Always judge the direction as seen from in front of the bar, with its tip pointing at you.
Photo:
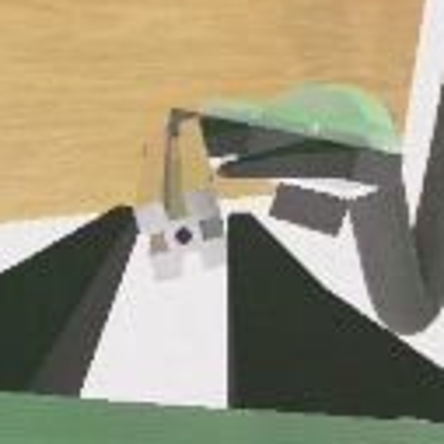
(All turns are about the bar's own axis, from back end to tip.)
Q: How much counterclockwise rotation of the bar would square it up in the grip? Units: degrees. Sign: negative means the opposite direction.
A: 18
